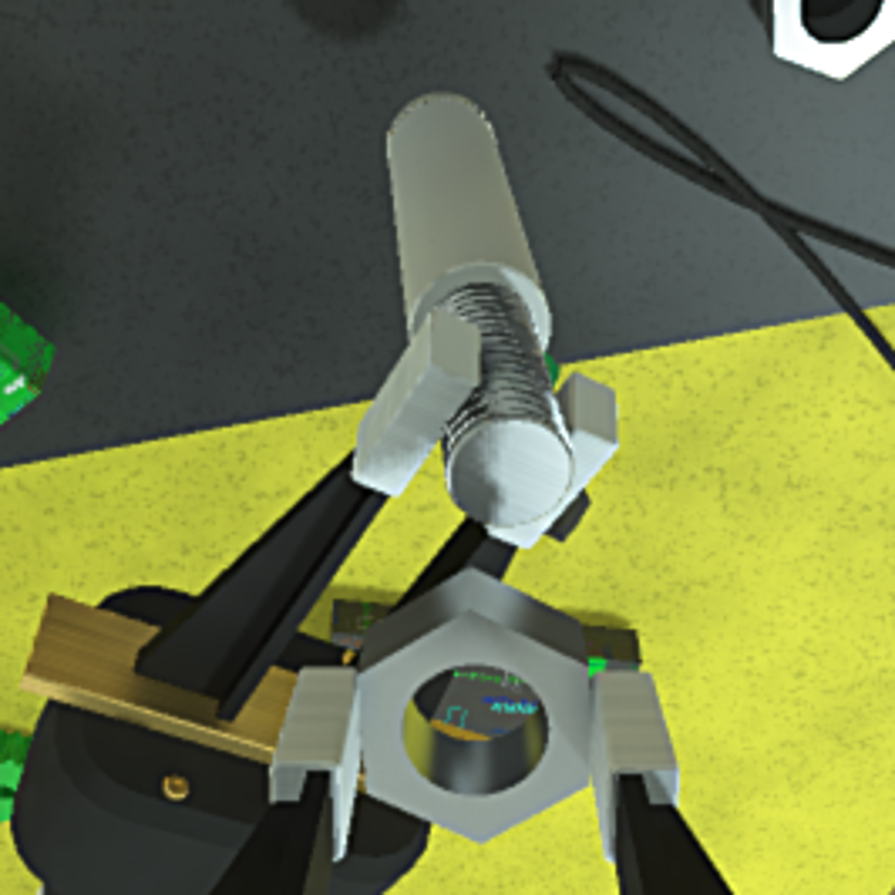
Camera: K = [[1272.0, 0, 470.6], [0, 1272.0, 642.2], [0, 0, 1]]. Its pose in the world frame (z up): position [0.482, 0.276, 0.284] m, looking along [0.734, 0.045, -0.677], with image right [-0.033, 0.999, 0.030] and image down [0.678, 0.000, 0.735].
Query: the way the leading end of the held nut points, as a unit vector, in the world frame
[0.40, 0.05, -0.91]

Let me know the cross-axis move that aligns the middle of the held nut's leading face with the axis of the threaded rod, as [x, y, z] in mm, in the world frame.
[-26.1, 5.8, -4.2]

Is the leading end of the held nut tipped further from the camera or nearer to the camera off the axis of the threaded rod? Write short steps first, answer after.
Leading end at (475, 680)
10 mm back along its center line: (475, 709)
If it were straight, that would be at (482, 724)
The difference has a component of 14.0 px nearer to the camera
At about 5.07 px/mm, that's 14.0 / 5.07 = 2.8 mm
Its rear end leans asin(2.8 / 10) = 16° that way, so its leading end points further from the camera
Answer: further

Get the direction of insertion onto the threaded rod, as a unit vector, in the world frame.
[0.15, -0.05, -0.99]

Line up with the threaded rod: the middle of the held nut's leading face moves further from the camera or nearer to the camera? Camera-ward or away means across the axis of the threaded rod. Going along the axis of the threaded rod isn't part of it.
nearer

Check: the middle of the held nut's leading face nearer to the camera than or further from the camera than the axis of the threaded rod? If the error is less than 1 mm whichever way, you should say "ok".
further
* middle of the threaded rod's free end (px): (510, 474)
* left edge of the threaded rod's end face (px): (450, 485)
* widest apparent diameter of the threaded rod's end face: 121 px
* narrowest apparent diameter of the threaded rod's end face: 103 px
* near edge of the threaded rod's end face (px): (502, 422)
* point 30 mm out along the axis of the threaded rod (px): (536, 594)
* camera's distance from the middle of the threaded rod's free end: 19.2 cm
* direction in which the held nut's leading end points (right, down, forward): [0.01, -0.40, 0.92]
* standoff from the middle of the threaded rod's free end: 15.9 mm
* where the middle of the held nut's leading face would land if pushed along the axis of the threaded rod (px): (467, 616)
